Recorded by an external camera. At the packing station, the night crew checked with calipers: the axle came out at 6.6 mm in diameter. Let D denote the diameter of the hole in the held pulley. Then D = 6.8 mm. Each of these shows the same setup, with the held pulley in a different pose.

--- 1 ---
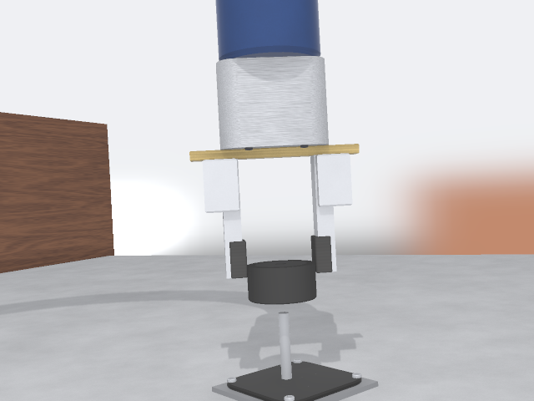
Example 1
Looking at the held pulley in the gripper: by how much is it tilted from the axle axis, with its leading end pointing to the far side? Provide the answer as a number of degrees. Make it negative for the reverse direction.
0

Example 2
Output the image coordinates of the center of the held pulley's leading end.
(282,298)

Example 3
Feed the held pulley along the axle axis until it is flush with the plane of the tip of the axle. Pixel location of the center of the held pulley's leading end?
(283,312)

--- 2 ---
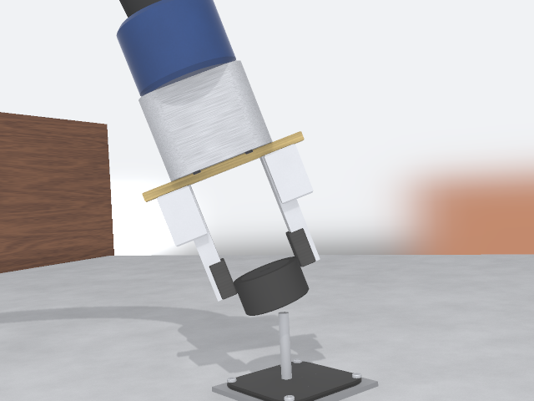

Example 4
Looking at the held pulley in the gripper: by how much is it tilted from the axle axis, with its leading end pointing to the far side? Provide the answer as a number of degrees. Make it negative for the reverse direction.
2

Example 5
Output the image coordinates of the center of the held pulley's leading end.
(277,301)

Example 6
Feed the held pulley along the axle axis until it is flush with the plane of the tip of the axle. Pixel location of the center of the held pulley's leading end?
(278,312)
